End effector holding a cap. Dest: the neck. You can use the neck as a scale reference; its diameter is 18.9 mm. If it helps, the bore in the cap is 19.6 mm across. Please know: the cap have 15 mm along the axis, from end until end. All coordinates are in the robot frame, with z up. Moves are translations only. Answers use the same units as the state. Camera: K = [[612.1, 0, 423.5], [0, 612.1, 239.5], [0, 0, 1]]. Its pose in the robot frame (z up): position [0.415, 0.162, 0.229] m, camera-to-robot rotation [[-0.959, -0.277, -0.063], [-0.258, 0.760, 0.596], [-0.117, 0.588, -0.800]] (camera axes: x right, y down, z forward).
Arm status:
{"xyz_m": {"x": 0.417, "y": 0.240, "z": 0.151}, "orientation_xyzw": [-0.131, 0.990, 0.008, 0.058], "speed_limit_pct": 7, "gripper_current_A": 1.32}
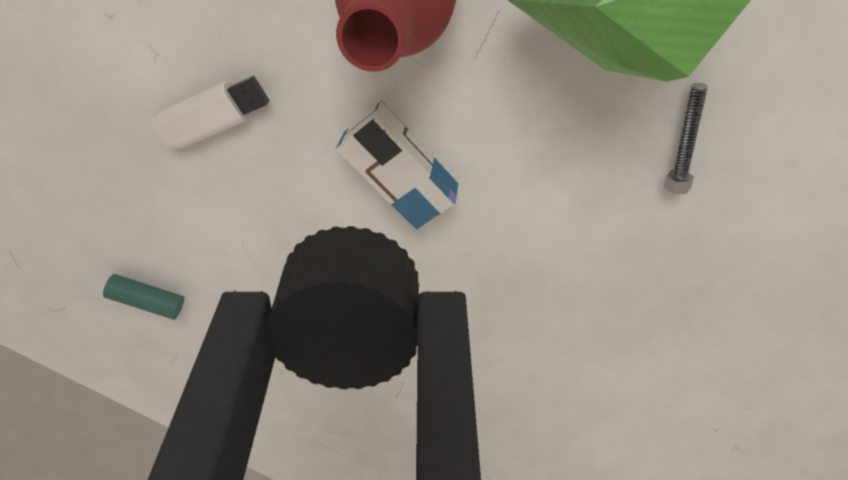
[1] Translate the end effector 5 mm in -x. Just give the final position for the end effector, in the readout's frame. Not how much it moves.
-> {"x": 0.412, "y": 0.240, "z": 0.151}
